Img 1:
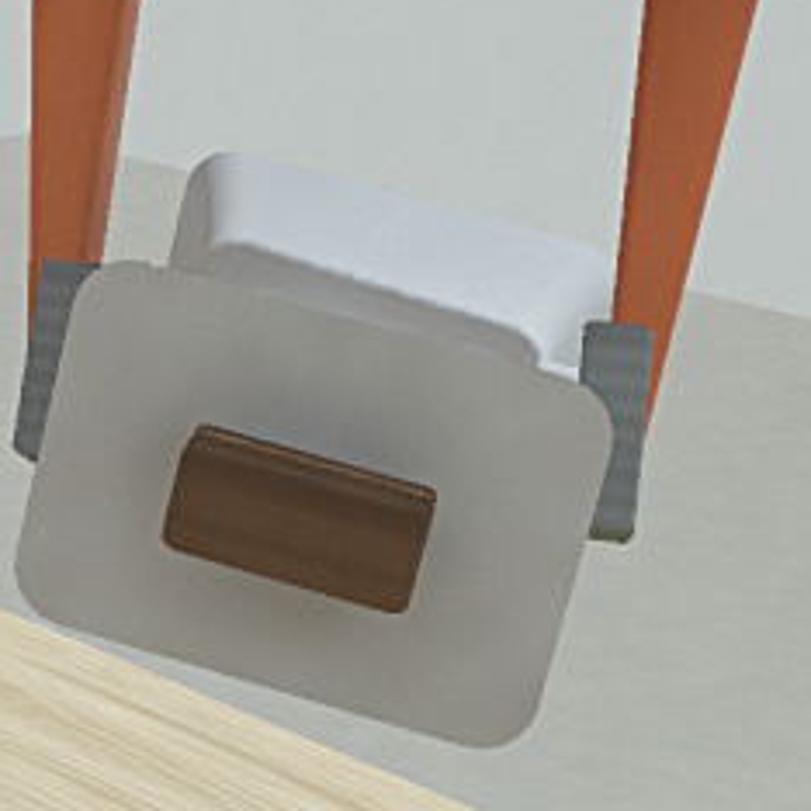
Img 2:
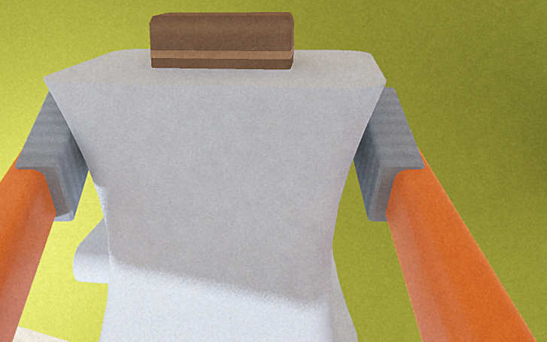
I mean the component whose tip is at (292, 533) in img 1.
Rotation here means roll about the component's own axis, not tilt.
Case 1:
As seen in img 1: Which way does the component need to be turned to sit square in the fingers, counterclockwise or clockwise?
counterclockwise

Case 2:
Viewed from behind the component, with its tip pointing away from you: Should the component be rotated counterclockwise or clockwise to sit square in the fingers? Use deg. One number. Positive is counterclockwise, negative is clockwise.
-9

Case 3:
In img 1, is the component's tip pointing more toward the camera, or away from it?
toward
